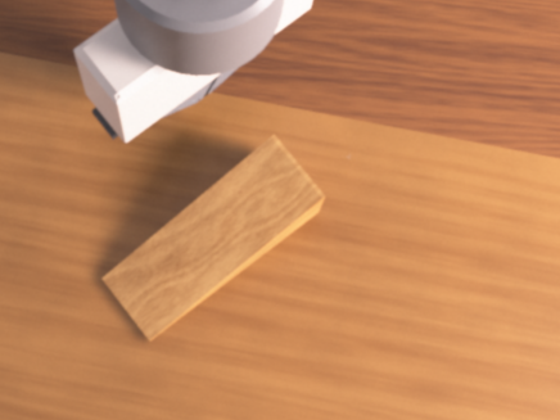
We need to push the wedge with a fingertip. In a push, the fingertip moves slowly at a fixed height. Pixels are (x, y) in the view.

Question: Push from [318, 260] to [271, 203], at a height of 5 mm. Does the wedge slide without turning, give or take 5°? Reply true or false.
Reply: false
